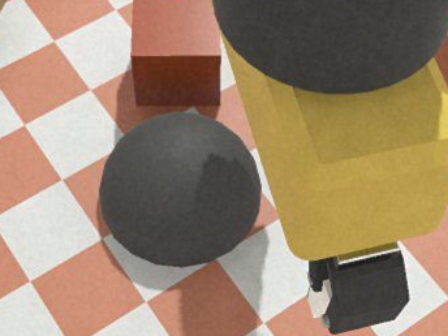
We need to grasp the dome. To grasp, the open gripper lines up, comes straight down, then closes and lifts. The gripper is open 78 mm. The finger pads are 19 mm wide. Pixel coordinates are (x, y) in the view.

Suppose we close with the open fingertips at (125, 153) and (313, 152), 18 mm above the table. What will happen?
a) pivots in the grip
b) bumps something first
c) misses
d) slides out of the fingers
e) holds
b
